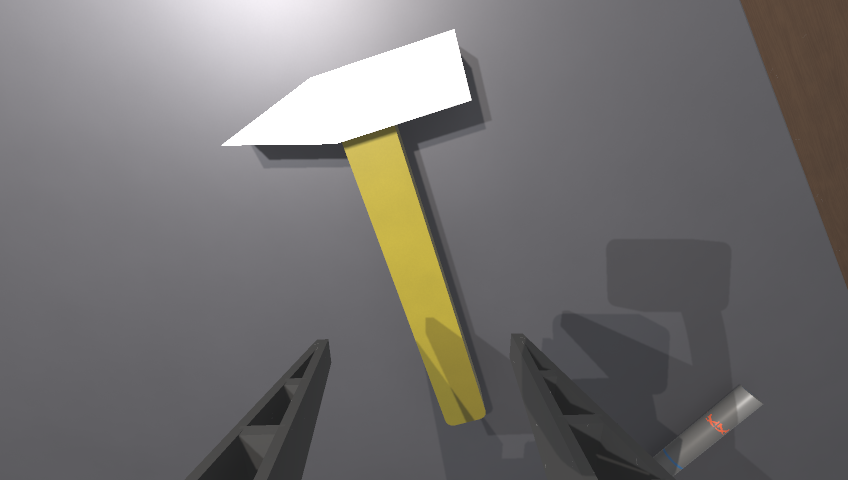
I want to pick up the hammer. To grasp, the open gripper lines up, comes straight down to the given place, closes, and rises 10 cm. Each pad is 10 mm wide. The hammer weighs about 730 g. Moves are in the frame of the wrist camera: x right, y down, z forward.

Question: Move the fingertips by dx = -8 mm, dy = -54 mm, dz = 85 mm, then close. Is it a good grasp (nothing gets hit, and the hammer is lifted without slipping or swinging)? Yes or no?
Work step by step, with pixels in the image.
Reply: Open fingertips: [352, 212] and [463, 210]
Their height above the table: 6 mm
Way in: clear.
The fingers overlap it by 17 mm from their tips.
Width at the pads: 33 mm
Once gripped, the pads press on it about 20° from head-on.
Weight: about 730 g
Center of mass: [373, 120], 51 mm horizontally from the middle of where it's gripped
That's more twist than the pads can resist.
Answer: No

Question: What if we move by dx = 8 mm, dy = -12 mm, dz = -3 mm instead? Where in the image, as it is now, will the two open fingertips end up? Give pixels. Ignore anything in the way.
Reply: [351, 318] and [536, 312]

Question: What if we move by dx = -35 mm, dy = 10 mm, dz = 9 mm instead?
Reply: [241, 370] and [411, 365]

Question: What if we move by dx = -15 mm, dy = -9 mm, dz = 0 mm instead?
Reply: [288, 326] and [468, 320]

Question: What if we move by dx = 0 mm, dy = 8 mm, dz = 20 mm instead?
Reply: [342, 356] and [498, 352]
